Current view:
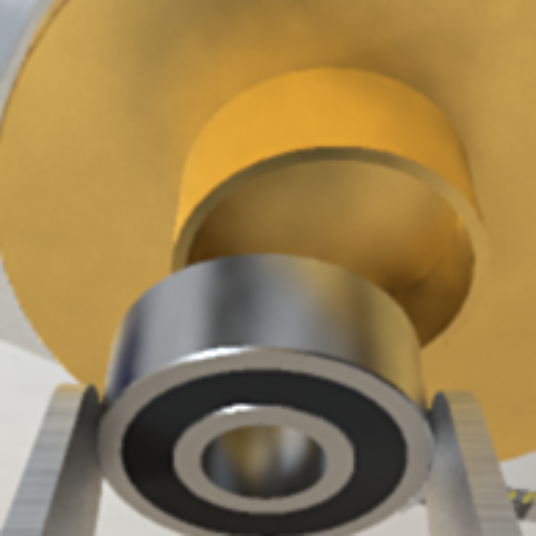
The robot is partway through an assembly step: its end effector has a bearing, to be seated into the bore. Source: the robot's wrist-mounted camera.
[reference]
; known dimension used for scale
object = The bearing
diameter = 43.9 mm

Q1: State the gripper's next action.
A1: Shift the bearing 10 mm right. Then guide it straight in.
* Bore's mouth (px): (328, 282)
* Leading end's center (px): (265, 371)
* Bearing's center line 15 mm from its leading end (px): (263, 457)
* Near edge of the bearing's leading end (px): (258, 254)
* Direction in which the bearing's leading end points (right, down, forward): [0.02, -0.75, 0.66]
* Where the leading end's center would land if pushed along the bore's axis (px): (267, 285)
